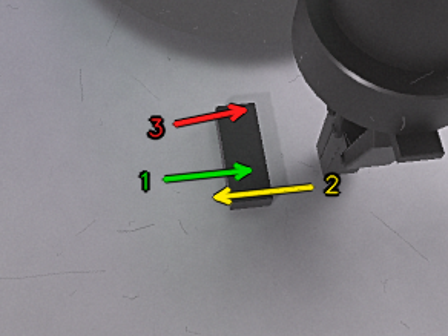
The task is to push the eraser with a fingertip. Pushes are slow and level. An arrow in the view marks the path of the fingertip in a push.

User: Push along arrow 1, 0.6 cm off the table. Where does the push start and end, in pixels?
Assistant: From (165, 179) to (248, 170)

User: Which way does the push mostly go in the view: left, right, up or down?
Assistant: right

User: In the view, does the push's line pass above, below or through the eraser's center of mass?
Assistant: Below it

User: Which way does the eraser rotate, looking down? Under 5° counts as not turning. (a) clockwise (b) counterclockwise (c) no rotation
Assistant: b
